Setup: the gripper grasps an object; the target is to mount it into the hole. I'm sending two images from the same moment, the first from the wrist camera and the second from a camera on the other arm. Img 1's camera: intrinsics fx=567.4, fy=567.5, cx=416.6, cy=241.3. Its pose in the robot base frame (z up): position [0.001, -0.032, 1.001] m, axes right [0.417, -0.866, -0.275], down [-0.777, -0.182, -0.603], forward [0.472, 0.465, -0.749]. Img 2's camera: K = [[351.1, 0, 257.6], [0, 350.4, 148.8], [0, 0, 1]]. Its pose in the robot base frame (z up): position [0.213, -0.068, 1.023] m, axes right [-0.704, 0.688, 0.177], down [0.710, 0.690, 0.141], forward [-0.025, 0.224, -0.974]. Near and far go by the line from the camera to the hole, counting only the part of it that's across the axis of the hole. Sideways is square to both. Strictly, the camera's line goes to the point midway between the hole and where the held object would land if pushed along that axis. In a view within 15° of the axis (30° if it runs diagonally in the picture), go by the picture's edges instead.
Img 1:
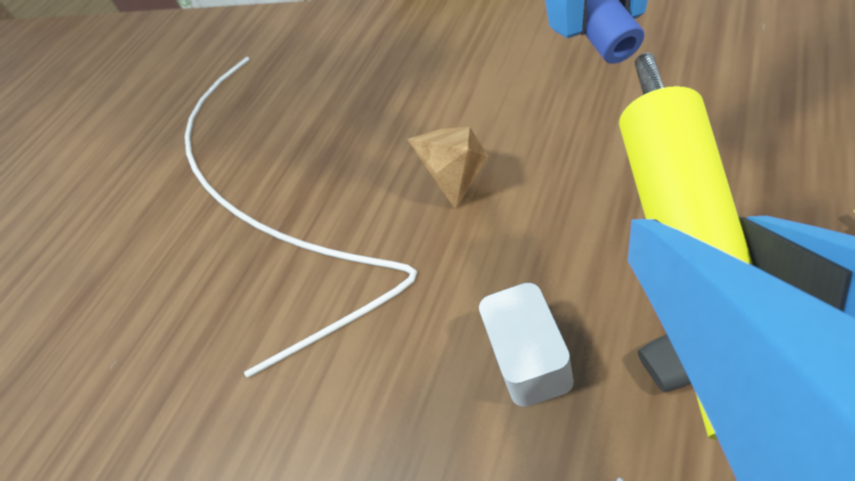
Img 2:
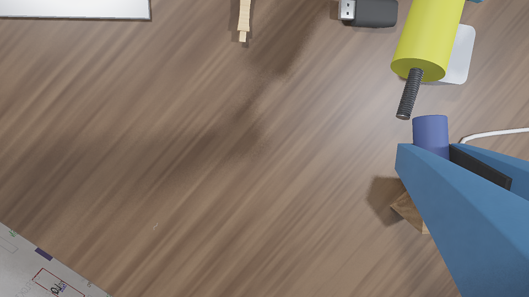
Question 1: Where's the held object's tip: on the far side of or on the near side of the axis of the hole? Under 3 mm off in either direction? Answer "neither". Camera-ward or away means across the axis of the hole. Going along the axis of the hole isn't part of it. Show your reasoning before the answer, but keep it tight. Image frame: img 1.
Img 1: tip at [644, 59], hole at [624, 46]
Img 2: tip at [402, 117], hole at [429, 117]
Let g be the gap along the axis, d the offset away from img 1's camera, and s the offset to the right in img 1
s ≈ 1.8 mm
In img 1 it looks 6.8 mm out along the axis: 0.83 g + 0.56 d = 6.8
In img 2 it looks -10.4 mm across the axis (right is positive): -0.92 d - 0.39 s = -10.4
Solving: g = 1.1 mm, d = 10.5 mm
Answer: Far side
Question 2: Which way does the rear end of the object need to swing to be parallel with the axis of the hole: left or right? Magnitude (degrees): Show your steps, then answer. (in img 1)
Tip at [644, 59]
50 mm back along its center line: [683, 195]
If it were straight, that would be at [745, 182]
The difference has a component of 55.0 px left
At about 4.17 px/mm, that's 55.0 / 4.17 = 13.2 mm
Its rear end leans asin(13.2 / 50) = 15° that way, so its tip points right
Answer: 15° right
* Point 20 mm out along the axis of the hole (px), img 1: [662, 92]
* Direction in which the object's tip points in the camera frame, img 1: [-0.02, -0.88, 0.48]
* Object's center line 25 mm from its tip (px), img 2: [418, 64]
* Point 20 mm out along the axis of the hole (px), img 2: [427, 69]
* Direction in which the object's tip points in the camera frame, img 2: [-0.33, 0.94, -0.10]
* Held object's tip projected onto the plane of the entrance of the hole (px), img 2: [402, 120]
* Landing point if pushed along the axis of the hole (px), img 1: [642, 57]
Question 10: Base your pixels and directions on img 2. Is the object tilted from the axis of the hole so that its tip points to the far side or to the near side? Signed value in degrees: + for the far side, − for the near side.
-9
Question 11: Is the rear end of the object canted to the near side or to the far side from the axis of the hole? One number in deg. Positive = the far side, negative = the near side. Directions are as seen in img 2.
9
